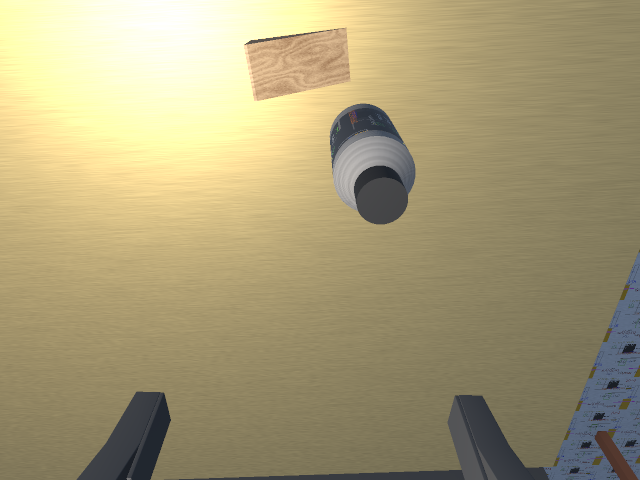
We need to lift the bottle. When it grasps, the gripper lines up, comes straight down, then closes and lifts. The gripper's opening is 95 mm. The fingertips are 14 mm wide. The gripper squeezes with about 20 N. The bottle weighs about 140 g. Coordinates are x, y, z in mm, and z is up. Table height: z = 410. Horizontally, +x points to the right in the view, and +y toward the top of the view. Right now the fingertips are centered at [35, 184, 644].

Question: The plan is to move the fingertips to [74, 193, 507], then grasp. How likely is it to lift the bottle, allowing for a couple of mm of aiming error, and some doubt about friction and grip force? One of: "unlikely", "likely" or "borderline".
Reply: borderline
